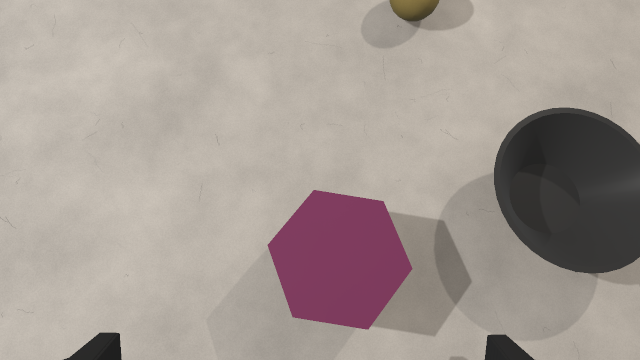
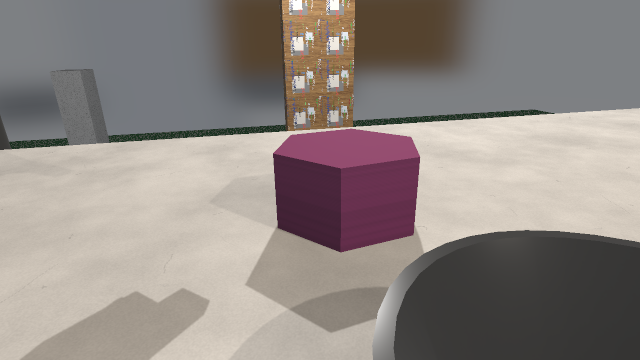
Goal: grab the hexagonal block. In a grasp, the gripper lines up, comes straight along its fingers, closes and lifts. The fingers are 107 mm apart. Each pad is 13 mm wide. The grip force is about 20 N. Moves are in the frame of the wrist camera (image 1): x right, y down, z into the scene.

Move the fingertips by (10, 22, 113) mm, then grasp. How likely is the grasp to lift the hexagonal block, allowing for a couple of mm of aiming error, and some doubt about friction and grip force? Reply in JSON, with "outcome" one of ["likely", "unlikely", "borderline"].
{"outcome": "borderline"}

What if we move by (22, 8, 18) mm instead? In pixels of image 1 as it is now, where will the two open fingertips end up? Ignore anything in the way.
(214, 352) and (527, 353)

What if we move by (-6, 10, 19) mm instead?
(131, 357) and (443, 358)
